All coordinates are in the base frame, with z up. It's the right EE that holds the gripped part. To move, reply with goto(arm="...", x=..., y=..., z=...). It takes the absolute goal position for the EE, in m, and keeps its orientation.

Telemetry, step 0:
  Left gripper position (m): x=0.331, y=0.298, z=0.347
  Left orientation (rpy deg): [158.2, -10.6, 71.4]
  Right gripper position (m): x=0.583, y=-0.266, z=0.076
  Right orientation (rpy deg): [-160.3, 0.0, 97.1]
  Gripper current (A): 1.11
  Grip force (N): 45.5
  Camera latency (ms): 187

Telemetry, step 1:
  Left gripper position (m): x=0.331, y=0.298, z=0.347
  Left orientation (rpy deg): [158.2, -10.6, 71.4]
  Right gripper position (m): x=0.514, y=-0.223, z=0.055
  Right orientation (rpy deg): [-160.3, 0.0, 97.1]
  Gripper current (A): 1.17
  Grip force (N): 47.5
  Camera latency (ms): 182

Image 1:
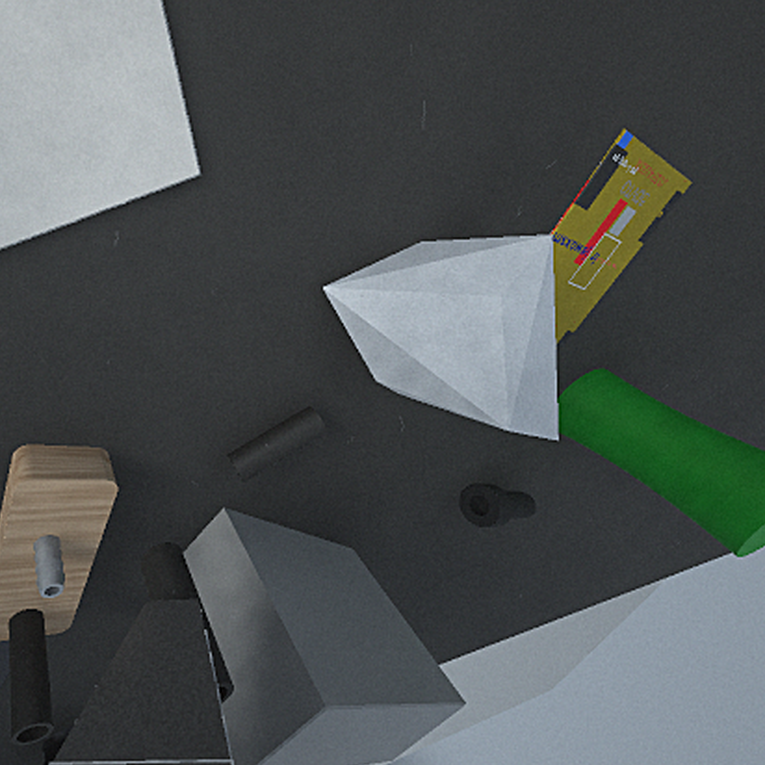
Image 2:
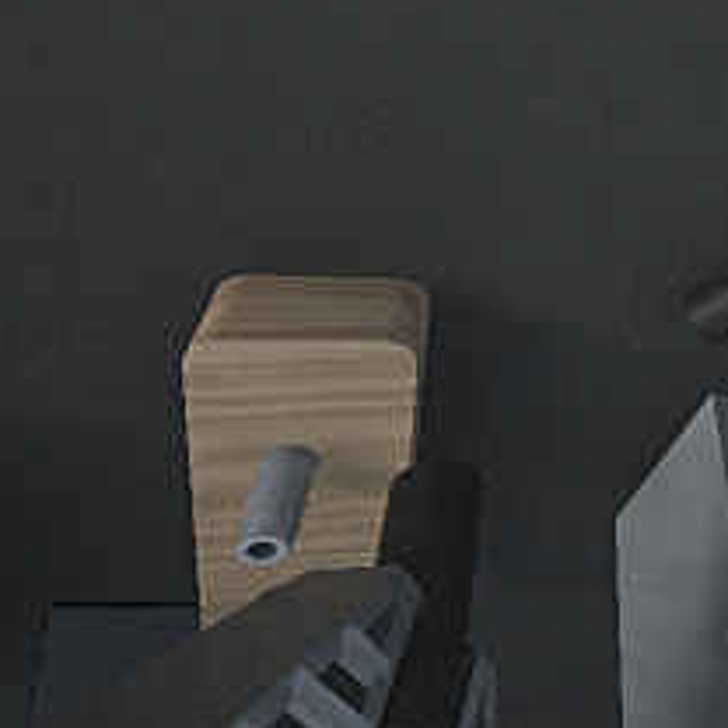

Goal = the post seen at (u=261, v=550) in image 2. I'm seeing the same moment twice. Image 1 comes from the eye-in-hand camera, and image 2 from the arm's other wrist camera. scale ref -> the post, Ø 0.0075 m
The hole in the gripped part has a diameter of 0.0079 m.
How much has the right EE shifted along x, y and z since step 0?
x=-0.069, y=0.043, z=-0.021
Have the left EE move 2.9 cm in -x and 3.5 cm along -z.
goto(arm="left", x=0.302, y=0.298, z=0.312)
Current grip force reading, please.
47.5 N
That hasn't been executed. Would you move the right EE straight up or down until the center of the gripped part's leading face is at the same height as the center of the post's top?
goto(arm="right", x=0.514, y=-0.223, z=0.046)
